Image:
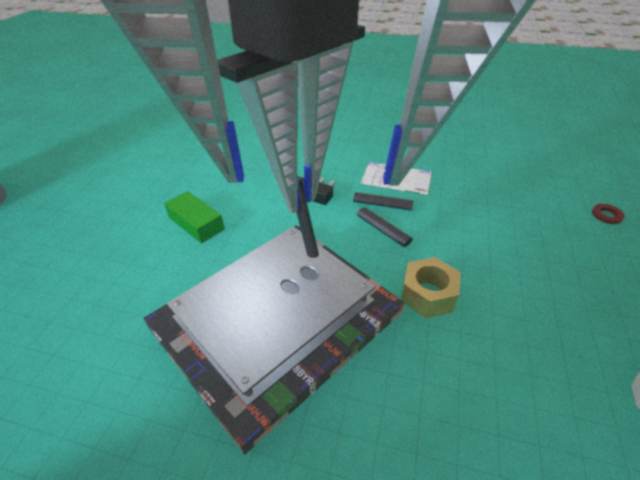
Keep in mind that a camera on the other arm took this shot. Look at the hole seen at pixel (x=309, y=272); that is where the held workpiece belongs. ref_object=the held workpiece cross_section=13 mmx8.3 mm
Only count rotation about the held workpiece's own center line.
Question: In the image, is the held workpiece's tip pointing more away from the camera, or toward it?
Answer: Away

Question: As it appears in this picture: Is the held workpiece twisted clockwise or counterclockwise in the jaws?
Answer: Clockwise

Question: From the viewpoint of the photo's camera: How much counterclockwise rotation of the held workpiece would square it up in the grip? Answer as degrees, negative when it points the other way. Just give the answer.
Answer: 23
